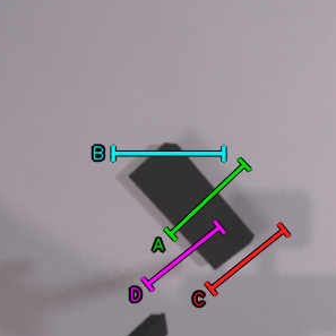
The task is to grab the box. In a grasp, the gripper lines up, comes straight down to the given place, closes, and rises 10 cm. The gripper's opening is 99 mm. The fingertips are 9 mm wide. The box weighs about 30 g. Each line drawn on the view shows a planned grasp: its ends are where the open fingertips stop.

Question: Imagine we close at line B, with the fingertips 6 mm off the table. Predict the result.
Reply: It slips out as the fingers close.
